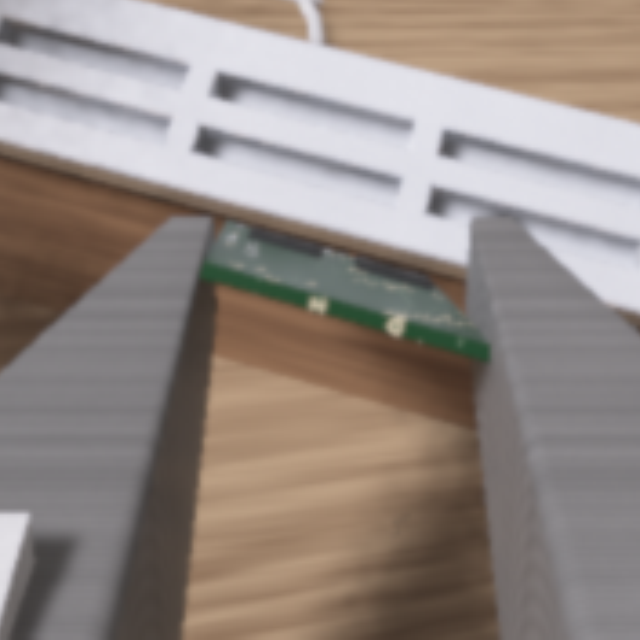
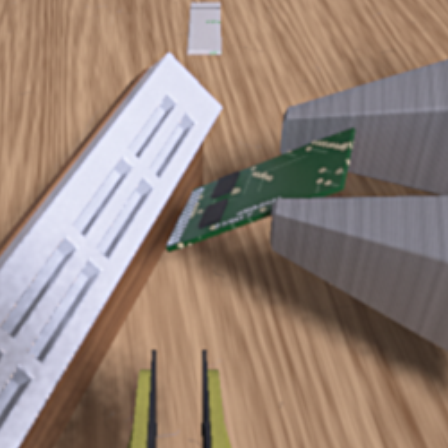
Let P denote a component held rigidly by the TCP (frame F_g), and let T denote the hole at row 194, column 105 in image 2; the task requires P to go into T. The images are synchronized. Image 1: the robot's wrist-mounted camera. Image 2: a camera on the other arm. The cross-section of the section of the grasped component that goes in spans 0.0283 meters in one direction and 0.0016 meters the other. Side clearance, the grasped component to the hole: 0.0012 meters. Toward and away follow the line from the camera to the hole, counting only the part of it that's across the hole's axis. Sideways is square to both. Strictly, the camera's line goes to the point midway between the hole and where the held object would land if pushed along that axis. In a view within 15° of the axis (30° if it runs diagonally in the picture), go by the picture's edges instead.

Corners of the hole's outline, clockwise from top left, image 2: (123, 156), (133, 166), (85, 236), (74, 225)
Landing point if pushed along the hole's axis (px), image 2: (168, 228)
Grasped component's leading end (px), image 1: (326, 255)
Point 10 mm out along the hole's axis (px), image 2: (127, 178)
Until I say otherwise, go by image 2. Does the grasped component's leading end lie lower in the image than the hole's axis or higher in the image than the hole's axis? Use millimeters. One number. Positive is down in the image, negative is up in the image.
+17.1
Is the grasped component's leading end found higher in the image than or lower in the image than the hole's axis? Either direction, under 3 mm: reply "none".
Lower
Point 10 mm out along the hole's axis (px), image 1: (310, 89)
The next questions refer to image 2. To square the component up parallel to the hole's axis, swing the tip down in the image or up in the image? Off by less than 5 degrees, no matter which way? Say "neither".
Down
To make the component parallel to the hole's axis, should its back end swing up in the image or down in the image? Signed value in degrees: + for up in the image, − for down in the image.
+10.5
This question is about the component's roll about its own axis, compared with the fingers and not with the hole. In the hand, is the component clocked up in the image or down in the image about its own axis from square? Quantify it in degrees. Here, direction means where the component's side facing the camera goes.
Up, 15.4 degrees
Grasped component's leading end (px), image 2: (181, 219)
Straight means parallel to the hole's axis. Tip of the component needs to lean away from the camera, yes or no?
Yes
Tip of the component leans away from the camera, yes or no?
No
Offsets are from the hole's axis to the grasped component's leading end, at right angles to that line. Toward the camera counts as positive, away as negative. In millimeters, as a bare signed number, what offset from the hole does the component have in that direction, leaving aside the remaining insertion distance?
-13.0
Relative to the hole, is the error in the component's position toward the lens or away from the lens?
Away from the lens
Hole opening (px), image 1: (311, 108)
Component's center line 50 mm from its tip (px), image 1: (347, 311)
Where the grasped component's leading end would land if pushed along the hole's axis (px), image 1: (326, 262)
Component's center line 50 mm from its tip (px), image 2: (346, 156)
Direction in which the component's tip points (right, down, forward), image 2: [-0.80, 0.35, 0.48]
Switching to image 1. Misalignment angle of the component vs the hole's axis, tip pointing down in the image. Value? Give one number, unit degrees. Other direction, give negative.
-14.0
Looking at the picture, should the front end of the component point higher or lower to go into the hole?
lower
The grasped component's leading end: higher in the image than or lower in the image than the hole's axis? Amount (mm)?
Lower, 21.4 mm
